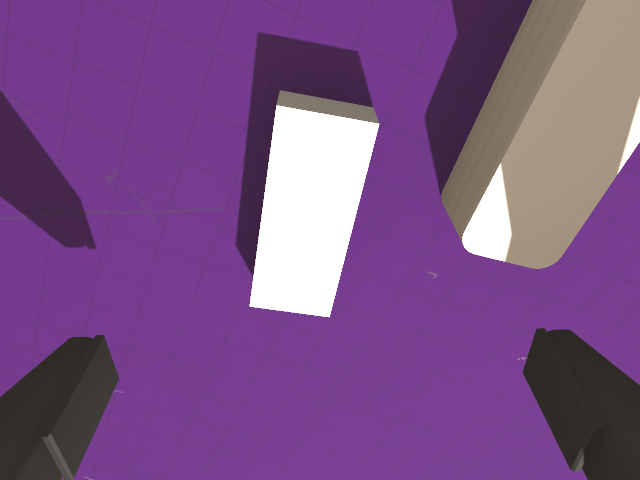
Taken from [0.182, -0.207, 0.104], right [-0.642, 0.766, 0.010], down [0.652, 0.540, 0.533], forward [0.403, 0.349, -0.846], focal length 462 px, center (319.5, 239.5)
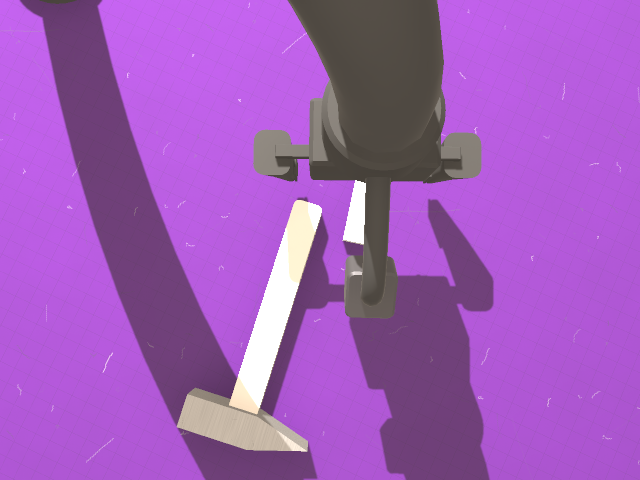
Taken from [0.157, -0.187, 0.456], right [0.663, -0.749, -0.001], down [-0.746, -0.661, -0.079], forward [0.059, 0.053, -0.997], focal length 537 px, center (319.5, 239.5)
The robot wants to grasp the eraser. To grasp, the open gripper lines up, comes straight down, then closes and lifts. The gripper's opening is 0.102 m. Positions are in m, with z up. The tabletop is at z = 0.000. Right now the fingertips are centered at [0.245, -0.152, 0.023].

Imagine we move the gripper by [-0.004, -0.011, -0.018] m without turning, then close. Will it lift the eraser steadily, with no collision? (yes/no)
yes
